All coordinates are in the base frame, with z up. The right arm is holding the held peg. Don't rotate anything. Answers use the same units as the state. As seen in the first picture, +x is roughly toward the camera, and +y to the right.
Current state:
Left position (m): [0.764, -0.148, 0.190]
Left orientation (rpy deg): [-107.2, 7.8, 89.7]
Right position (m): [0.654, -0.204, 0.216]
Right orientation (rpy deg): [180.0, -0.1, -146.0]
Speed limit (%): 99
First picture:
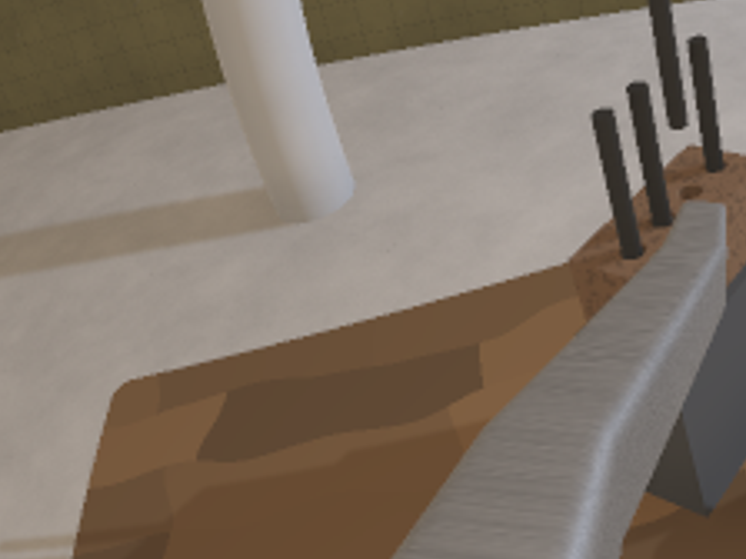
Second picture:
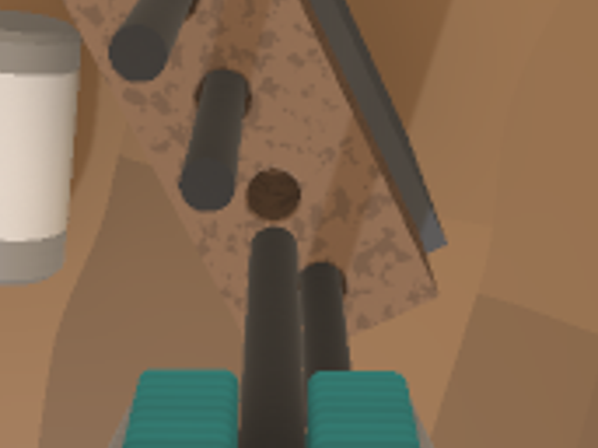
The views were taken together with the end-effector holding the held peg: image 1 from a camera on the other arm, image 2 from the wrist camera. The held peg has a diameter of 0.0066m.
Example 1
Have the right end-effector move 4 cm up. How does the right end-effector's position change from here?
[0.000, 0.000, 0.040]
